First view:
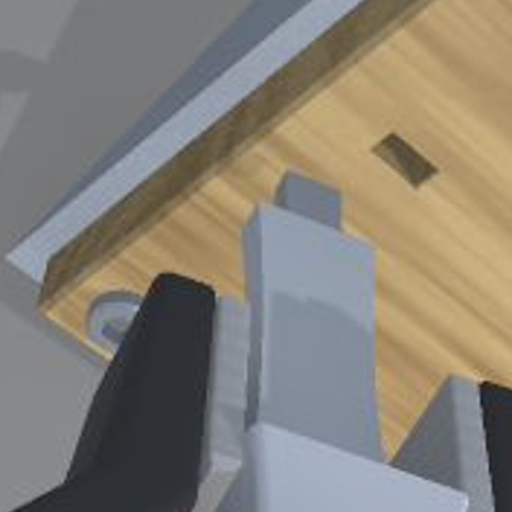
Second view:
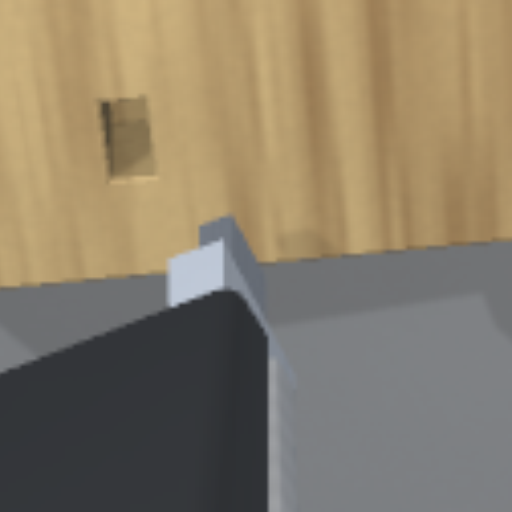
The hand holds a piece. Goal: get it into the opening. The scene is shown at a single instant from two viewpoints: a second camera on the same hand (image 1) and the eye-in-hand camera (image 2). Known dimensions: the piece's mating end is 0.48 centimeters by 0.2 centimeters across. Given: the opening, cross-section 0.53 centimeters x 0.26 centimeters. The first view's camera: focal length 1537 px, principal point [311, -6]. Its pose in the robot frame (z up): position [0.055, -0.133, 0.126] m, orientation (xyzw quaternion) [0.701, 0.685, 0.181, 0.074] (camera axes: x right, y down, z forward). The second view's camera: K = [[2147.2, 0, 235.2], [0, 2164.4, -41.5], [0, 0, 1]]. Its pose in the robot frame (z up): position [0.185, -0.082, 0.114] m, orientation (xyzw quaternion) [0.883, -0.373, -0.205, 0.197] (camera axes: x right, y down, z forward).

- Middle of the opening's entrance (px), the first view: [403, 161]
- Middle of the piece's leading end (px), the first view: [308, 188]
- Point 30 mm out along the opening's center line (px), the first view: [414, 445]
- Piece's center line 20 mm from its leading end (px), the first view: [310, 368]
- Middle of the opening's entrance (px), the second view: [128, 141]
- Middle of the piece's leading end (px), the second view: [232, 249]
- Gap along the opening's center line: 0.0038 m
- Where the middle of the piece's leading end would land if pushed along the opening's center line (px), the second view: [230, 209]
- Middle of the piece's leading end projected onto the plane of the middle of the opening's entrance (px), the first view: [309, 159]
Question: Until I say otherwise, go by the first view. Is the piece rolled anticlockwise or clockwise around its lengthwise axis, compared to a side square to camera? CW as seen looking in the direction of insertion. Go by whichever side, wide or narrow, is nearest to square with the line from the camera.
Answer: Clockwise
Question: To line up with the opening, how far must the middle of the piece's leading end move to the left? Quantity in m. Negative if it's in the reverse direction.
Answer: -0.0077
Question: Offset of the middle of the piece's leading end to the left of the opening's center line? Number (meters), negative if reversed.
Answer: 0.0077
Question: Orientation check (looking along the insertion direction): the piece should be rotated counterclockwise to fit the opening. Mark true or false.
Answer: False
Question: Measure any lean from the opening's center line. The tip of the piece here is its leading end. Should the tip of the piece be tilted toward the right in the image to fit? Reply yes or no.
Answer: yes
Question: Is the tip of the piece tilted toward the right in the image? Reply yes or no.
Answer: no
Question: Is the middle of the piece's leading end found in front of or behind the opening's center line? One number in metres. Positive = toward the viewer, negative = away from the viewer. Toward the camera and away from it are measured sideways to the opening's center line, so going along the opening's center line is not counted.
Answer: 0.0002
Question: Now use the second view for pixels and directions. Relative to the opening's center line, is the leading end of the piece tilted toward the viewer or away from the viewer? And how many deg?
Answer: Away, 1°
